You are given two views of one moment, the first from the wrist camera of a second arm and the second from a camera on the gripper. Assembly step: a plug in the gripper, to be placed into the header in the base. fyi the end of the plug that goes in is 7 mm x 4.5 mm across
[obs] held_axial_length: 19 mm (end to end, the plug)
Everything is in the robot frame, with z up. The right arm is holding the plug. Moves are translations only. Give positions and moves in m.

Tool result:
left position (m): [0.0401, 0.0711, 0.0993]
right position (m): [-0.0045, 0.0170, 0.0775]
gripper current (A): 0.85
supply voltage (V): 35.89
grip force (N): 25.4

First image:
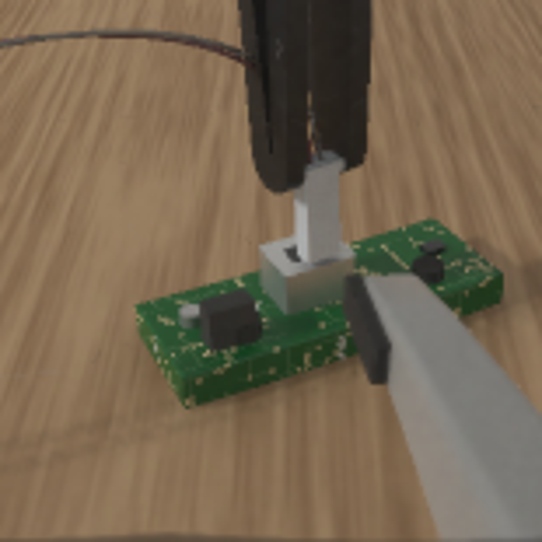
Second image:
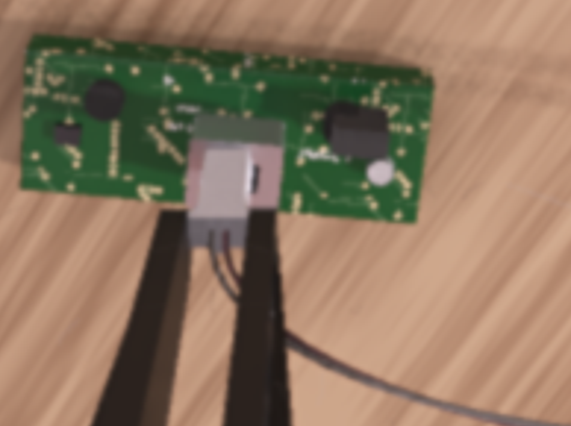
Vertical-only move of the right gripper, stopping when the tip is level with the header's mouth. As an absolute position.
[-0.0045, 0.0170, 0.0771]
